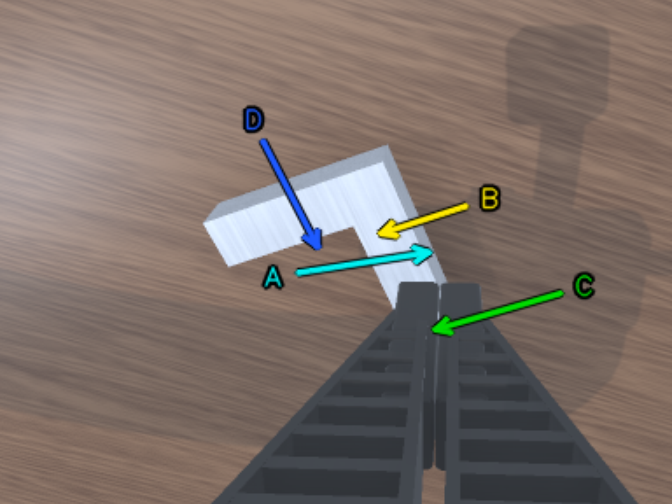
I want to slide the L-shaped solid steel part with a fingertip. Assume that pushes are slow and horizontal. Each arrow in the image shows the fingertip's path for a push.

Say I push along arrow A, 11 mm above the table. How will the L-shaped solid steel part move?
It slides, and turns counterclockwise by about 10° (seen from above).

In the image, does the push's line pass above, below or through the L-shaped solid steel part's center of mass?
Below it

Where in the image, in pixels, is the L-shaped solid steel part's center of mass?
[356, 238]

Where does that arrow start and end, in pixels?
From [298, 272] to [428, 252]
